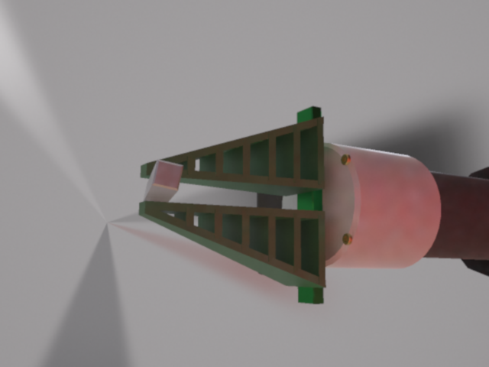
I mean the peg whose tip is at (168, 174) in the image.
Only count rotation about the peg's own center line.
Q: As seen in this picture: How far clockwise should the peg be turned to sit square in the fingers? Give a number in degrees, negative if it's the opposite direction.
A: -10
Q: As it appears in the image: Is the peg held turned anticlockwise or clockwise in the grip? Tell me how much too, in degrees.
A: 10° clockwise
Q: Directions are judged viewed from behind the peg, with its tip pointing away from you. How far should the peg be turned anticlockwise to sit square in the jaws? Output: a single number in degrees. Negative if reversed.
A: -10
